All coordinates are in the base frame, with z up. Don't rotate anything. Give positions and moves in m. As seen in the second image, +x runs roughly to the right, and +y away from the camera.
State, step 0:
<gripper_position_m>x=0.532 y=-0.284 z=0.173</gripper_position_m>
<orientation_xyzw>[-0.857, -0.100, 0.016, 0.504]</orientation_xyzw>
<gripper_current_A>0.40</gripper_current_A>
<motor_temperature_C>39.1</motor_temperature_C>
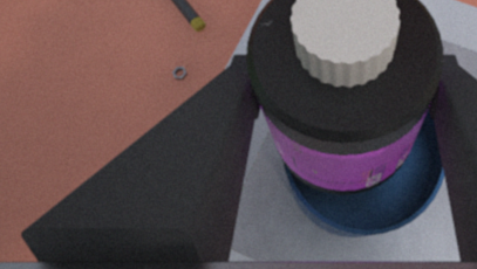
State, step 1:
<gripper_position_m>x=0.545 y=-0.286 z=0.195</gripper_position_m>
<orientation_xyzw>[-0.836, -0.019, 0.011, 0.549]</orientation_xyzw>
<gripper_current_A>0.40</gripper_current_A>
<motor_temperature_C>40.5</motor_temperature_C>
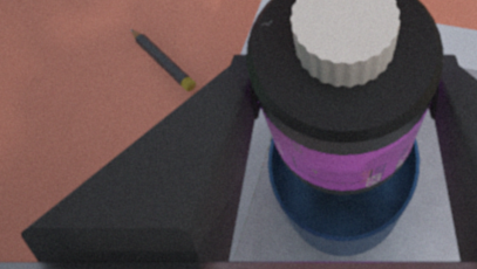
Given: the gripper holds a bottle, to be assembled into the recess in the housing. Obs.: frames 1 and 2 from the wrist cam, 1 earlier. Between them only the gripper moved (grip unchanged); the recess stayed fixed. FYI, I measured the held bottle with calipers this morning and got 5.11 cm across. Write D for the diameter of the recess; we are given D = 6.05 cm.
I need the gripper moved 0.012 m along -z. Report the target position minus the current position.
x=0.000 y=0.000 z=-0.012
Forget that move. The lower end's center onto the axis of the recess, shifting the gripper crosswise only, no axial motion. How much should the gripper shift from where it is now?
x=0.000 y=-0.004 z=0.000
